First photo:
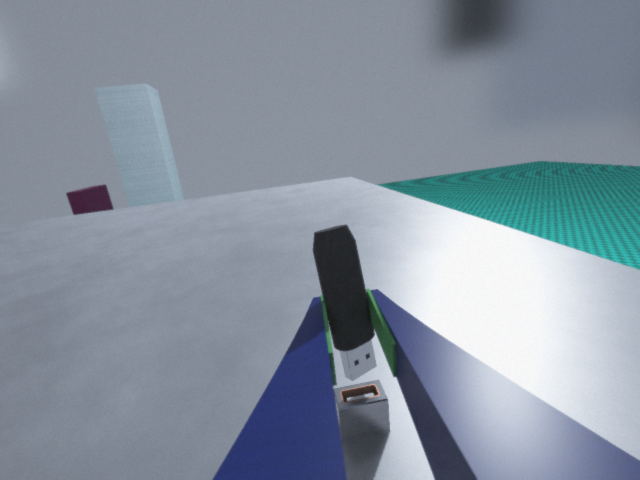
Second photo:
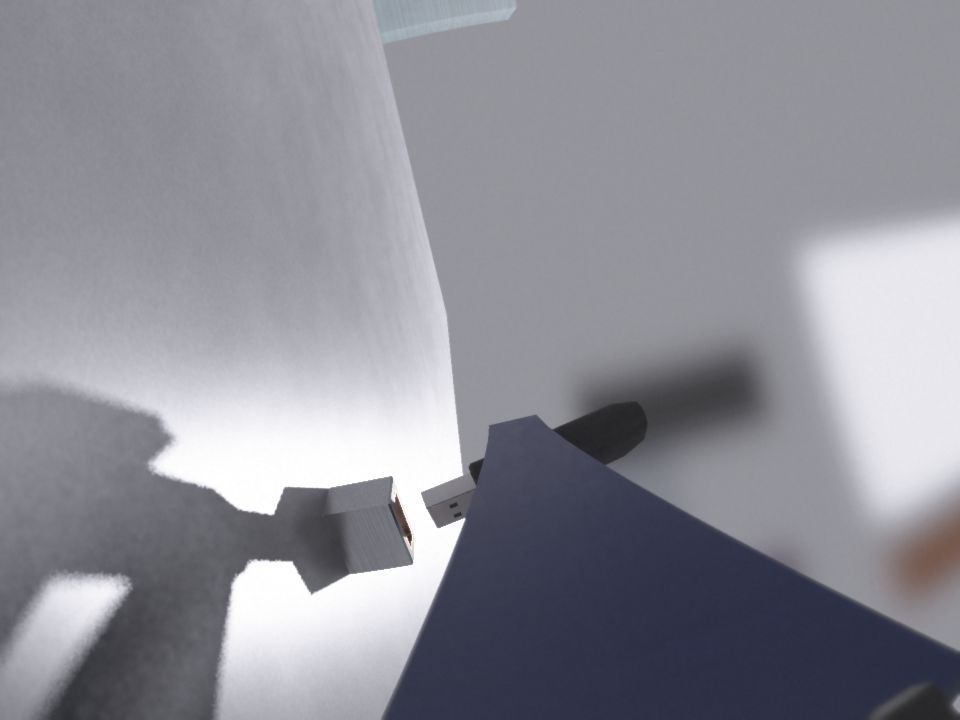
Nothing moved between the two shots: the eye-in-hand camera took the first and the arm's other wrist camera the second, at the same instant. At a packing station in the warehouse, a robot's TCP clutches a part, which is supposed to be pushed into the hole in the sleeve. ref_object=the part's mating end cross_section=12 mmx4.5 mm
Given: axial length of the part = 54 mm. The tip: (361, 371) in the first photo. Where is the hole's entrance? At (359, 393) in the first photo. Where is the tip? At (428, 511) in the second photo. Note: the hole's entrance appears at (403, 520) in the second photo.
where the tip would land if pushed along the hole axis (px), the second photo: (406, 515)
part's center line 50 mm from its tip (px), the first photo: (333, 239)

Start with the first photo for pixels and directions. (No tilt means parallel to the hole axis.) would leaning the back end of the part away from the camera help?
no

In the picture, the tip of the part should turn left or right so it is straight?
left

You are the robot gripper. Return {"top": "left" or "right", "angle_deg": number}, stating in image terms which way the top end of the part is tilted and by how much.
{"top": "left", "angle_deg": 7}
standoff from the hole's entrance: 5 mm

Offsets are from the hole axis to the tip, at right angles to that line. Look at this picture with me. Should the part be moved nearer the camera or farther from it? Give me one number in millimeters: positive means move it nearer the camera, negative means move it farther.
+5 mm

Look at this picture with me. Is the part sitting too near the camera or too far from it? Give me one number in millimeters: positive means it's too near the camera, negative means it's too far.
-5 mm
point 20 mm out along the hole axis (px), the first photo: (355, 345)
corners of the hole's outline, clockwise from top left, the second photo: (395, 491), (411, 534), (411, 549), (394, 505)
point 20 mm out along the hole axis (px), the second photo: (493, 502)
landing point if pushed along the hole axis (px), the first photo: (362, 383)

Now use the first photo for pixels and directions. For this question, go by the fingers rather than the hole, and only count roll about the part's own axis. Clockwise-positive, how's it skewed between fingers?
-30°

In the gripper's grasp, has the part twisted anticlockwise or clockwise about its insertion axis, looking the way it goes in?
Anticlockwise

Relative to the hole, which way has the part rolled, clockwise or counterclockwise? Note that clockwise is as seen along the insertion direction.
counterclockwise

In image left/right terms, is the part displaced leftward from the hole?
No
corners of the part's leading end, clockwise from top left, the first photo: (344, 377), (369, 362), (377, 366), (352, 381)
